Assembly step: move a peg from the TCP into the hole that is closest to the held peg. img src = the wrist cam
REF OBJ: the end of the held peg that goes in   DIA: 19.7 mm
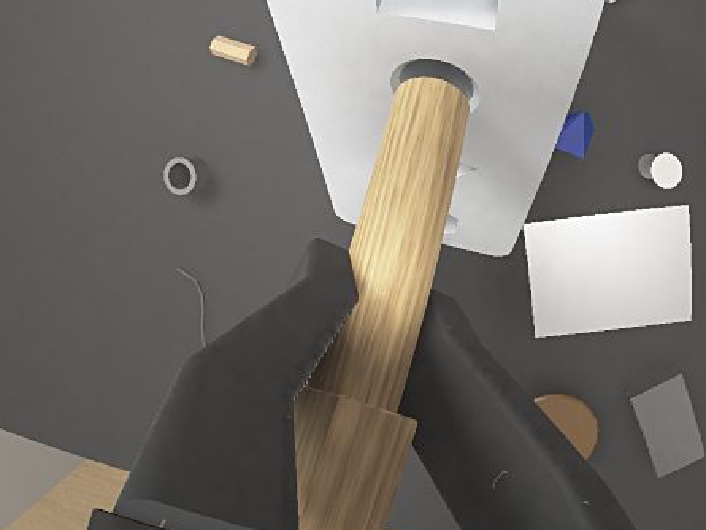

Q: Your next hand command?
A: It's lined up and straight, so guide it straight in.
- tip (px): (433, 97)
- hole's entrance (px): (434, 90)
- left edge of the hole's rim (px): (397, 81)
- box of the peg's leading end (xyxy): [404, 77, 463, 116]
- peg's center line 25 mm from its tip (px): (414, 175)
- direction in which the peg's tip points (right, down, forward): [0.31, -0.93, 0.20]
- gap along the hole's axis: 3 mm
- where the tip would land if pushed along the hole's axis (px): (435, 90)
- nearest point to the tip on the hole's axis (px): (433, 97)
